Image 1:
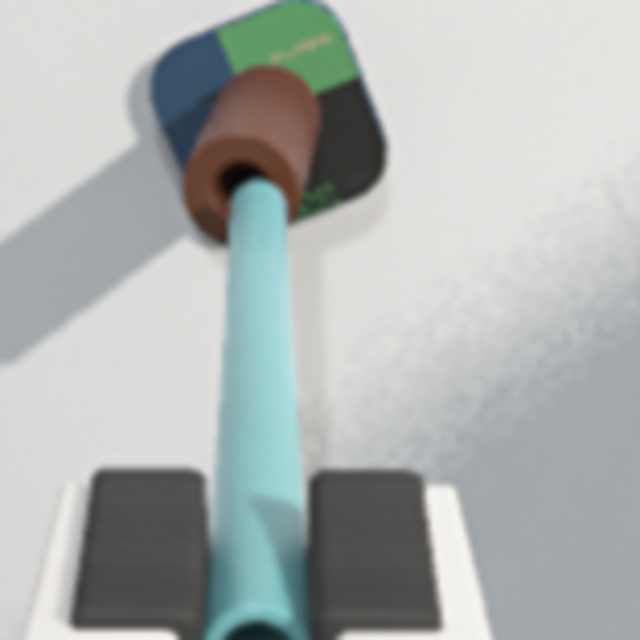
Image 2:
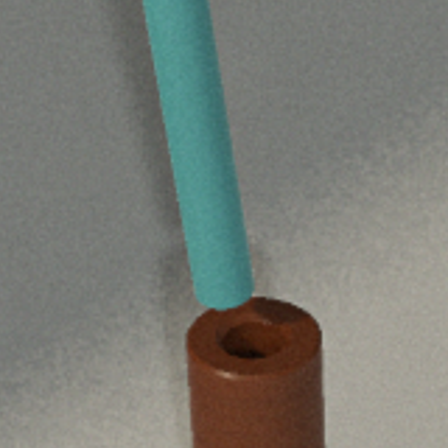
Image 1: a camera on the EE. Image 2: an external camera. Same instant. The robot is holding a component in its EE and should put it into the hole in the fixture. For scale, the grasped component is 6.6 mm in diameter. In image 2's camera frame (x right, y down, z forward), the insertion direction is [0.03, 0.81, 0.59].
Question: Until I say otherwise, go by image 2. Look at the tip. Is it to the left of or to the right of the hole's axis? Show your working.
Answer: Tip at (225, 288), hole at (253, 335)
Gap along the axis ≈ 6.6 mm
Pushed straight in, it lands at (227, 336)
Its miss has a component of 26.3 px to the left
Scale that way ≈ 9.11 px/mm
Offset = 26.3 / 9.11 = 2.9 mm
Answer: left
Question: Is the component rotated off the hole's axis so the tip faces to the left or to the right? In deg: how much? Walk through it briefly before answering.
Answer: Tip at (225, 288)
30 mm back along its center line: (187, 69)
If it were straight, that would be at (212, 53)
The difference has a component of 25.7 px to the left
At about 9.75 px/mm, that's 25.7 / 9.75 = 2.6 mm
Its rear end leans asin(2.6 / 30) = 5° that way, so its tip points to the right
Answer: right, 5 degrees
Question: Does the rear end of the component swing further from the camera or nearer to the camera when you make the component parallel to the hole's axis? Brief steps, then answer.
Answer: If it were straight, the component would be seen about 54° from end-on
It's seen about 49° from end-on
Its rear end leans 54 - 49 = 5° nearer to the camera, so its tip points further from the camera
Answer: further
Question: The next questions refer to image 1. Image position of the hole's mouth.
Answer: (240, 192)
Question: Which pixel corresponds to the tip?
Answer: (258, 208)
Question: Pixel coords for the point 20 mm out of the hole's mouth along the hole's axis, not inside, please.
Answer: (223, 239)
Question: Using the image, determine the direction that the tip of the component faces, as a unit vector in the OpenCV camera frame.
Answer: [-0.02, -0.39, 0.92]
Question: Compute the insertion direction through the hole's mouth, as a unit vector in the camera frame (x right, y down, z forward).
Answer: [0.07, -0.46, 0.89]
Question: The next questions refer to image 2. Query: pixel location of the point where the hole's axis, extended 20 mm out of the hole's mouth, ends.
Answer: (246, 185)
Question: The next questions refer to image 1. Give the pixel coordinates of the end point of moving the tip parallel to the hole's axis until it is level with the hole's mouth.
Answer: (263, 193)
